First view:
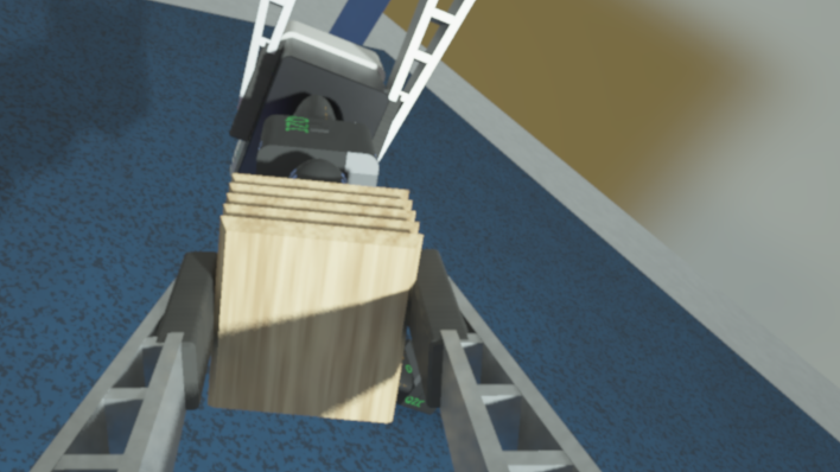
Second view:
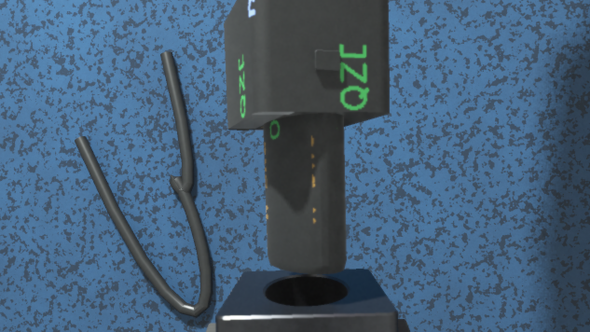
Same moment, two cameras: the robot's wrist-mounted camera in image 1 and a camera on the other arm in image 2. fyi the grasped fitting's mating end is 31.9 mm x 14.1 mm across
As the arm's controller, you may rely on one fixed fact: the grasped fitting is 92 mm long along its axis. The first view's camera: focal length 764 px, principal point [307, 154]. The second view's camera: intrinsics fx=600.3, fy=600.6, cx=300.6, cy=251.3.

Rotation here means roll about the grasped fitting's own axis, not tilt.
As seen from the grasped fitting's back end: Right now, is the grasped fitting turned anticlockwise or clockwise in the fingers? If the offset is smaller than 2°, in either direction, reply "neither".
clockwise
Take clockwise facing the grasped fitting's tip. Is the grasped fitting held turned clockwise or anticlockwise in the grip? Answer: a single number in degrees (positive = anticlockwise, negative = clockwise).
6
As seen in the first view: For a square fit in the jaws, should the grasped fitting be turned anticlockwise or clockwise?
anticlockwise
